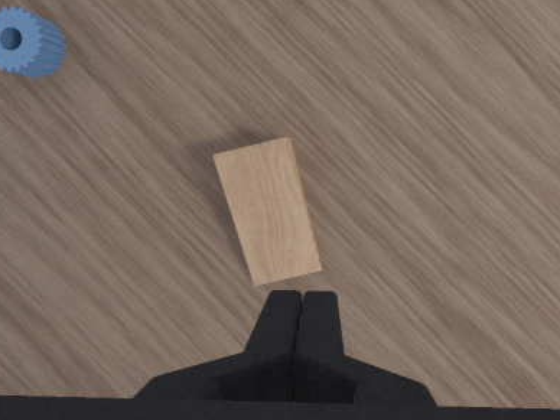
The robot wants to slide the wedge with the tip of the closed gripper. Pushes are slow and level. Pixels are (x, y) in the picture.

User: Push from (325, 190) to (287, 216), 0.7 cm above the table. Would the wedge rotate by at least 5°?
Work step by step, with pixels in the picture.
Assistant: In the picture, it goes mostly left.
The center of mass is at (266, 196).
The push's line passes below the center of mass.
Pushing left, below the center of mass, turns it clockwise.
Answer: Yes.
